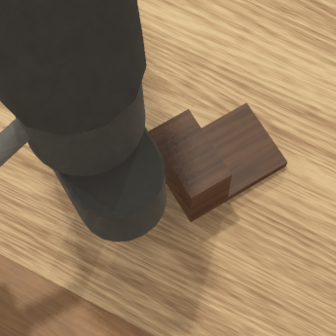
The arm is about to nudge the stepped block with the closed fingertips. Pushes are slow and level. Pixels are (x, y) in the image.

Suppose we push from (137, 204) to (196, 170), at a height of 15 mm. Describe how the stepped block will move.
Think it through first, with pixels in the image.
In the image, it goes mostly right.
The center of mass is at (199, 163). Projected to the push's height, it's at (199, 168).
The push's line passes through the center of mass.
Pushing right, through the center of mass, slides it with almost no turn.
Answer: It slides along with almost no turn.
